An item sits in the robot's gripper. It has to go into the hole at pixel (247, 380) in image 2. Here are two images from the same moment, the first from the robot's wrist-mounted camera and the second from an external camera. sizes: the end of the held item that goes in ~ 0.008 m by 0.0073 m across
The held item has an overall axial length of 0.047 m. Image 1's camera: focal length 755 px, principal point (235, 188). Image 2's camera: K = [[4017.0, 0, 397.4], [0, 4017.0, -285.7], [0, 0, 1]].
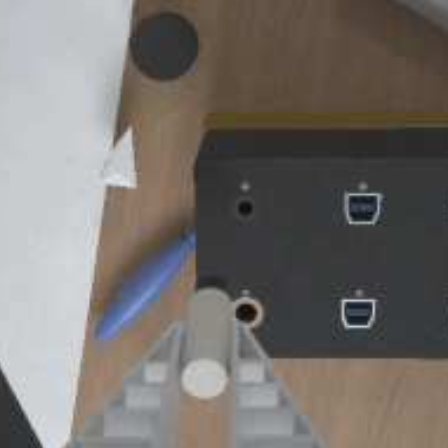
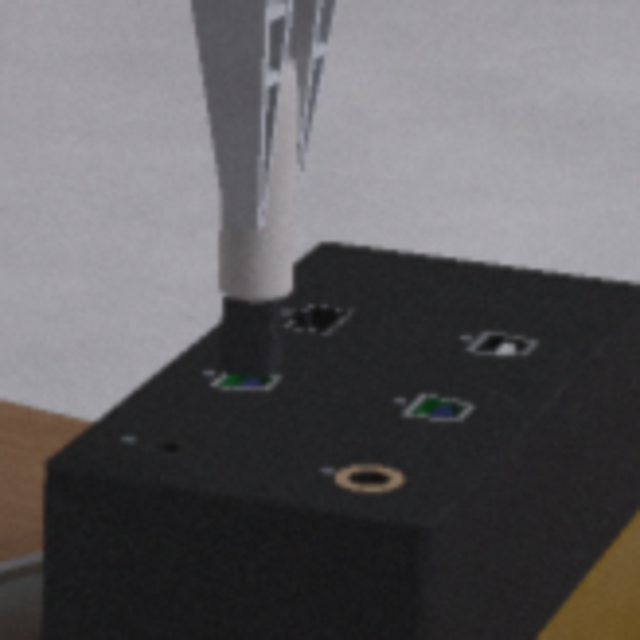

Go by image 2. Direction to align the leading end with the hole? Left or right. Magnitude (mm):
Left, 1 mm
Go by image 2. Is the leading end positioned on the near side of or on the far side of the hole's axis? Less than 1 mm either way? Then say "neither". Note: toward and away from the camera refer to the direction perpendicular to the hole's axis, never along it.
Near side
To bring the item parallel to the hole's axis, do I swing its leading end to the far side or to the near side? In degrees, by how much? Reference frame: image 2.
Far side, 2 deg
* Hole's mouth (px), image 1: (362, 208)
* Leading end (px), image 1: (212, 287)
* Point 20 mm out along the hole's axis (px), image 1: (372, 232)
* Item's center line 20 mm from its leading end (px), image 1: (209, 321)
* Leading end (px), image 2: (252, 369)
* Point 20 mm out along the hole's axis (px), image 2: (250, 261)
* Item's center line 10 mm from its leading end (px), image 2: (254, 304)
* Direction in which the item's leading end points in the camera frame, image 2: [-0.04, 0.99, 0.15]
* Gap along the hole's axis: 18 mm
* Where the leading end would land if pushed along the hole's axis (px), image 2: (249, 482)
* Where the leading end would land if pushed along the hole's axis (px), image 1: (215, 263)
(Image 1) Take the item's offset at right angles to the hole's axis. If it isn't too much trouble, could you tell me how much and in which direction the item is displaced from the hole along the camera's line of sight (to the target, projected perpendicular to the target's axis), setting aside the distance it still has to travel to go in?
12 mm away from the camera
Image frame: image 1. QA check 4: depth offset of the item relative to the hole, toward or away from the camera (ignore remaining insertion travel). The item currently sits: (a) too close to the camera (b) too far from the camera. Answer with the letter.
b
